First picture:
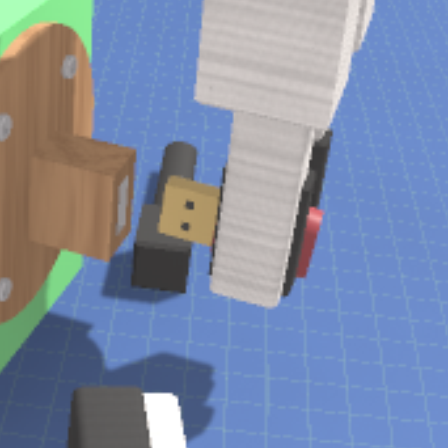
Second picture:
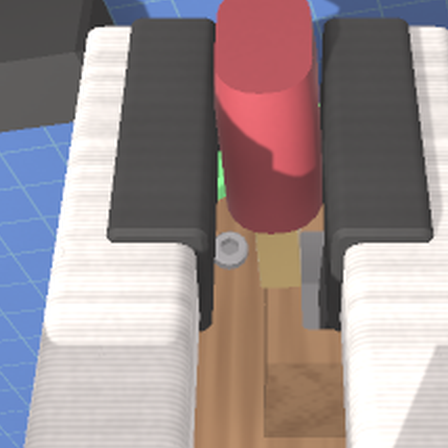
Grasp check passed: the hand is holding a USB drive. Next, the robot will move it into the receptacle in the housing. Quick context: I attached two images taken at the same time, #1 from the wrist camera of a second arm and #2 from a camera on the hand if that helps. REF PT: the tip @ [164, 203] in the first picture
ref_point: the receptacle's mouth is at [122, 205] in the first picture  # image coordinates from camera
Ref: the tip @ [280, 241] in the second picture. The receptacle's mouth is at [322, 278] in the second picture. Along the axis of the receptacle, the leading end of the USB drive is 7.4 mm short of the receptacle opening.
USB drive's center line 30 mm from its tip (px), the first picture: [302, 241]
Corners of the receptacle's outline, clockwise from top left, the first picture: [128, 174], [124, 225], [116, 236], [119, 185]
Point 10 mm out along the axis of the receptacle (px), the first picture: [167, 217]
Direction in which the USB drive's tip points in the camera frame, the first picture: [-0.91, -0.27, 0.30]
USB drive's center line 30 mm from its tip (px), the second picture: [265, 55]
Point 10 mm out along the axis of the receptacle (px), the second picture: [327, 230]
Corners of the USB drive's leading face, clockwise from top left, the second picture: [261, 198], [299, 197], [301, 288], [260, 289]
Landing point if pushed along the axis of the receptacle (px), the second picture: [279, 276]
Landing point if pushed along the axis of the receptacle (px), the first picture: [131, 195]
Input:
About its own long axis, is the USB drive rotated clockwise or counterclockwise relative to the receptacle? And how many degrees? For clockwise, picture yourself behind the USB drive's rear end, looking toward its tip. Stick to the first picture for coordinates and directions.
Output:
0 degrees
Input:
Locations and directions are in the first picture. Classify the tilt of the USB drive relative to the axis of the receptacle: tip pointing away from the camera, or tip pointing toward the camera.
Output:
Toward
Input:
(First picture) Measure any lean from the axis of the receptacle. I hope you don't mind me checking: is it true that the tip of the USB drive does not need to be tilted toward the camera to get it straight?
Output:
Yes
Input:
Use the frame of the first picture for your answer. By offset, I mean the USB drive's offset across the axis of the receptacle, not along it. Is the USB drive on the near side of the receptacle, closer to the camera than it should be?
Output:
No
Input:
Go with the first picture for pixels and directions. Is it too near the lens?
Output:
No
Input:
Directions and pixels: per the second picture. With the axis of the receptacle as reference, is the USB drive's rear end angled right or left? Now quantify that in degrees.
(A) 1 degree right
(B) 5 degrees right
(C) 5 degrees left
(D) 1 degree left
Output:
C
